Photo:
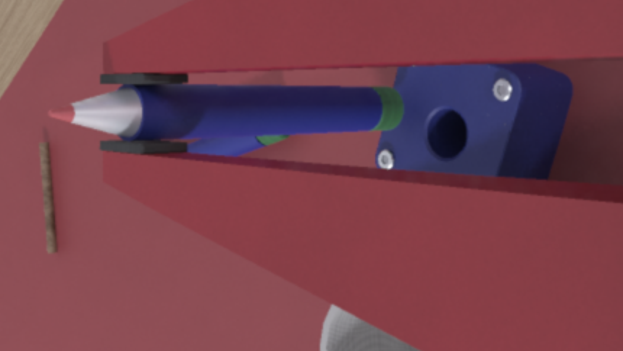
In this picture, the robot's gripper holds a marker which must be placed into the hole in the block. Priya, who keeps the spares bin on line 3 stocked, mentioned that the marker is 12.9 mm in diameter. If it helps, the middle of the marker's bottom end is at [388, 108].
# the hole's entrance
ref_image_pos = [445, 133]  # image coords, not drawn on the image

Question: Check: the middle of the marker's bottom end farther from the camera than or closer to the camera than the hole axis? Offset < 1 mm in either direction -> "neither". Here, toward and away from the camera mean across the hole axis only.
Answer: Farther

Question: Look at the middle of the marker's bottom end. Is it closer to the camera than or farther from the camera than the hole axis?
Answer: Farther

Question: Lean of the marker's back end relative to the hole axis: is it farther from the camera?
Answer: Yes

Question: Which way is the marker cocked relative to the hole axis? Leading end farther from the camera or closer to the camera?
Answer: Closer

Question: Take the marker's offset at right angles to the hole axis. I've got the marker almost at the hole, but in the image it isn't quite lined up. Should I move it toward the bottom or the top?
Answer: bottom

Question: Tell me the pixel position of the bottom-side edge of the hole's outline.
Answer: [446, 158]

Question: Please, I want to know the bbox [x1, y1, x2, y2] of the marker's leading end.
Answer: [374, 90, 402, 126]

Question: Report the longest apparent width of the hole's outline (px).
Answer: 50 px

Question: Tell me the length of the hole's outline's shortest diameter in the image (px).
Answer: 40 px

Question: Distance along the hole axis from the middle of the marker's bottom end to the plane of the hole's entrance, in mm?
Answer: 6.3 mm

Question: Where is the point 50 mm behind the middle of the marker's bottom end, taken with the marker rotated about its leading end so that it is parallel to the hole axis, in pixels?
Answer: [282, 111]

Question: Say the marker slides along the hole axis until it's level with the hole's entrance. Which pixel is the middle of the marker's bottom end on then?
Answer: [399, 108]
